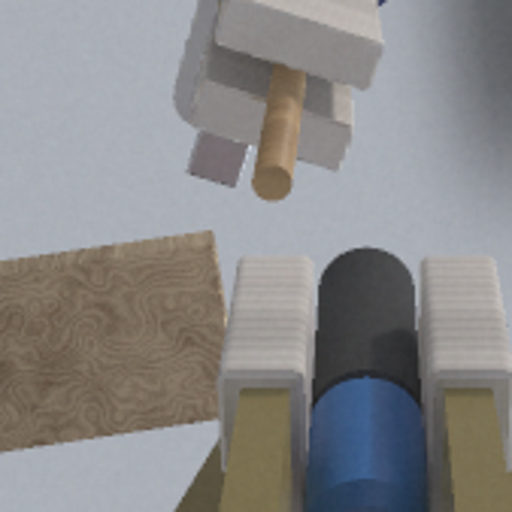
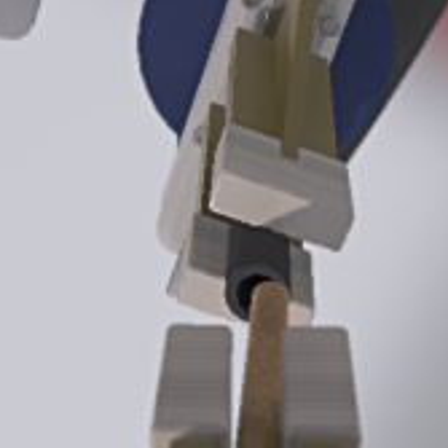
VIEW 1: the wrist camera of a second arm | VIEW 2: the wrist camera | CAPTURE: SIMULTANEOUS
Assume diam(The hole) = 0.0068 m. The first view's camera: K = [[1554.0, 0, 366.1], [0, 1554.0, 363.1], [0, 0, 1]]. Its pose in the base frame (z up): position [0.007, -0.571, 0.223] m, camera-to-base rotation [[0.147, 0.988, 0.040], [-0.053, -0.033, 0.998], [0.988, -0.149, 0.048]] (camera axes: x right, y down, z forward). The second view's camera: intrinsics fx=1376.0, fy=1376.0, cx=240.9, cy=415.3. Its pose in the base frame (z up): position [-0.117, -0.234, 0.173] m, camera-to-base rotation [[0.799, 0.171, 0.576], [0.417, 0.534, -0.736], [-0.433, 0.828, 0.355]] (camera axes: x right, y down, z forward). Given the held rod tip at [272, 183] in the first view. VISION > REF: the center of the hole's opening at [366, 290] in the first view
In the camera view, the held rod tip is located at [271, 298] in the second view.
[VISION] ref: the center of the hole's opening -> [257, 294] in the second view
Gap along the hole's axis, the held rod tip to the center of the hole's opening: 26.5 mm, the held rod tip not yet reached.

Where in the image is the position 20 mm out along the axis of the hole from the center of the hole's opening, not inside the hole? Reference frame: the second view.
[256, 353]

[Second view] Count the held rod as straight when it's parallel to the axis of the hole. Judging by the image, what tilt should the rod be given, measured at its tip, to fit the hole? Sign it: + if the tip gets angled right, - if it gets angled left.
-2°

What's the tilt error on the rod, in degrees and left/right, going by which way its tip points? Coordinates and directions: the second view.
2° right

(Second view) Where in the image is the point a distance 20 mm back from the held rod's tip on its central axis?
[264, 366]

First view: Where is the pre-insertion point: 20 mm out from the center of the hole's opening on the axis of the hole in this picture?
[366, 219]

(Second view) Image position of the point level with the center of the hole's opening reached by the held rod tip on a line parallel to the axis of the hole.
[270, 224]

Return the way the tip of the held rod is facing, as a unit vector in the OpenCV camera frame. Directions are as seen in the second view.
[0.06, -0.50, 0.87]

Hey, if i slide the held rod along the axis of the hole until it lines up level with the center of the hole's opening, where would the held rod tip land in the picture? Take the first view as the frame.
[258, 272]

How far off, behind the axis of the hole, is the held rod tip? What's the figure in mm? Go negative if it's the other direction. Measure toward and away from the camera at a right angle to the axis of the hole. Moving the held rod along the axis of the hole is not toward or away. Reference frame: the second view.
-11.7

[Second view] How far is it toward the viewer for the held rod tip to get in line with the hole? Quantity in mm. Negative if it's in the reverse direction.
-11.7

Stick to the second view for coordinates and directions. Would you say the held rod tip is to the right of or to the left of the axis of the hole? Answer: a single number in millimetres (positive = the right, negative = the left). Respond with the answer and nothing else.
+1.9

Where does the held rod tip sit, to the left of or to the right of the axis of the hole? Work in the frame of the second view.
right

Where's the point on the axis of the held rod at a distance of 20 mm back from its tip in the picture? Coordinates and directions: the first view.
[281, 123]
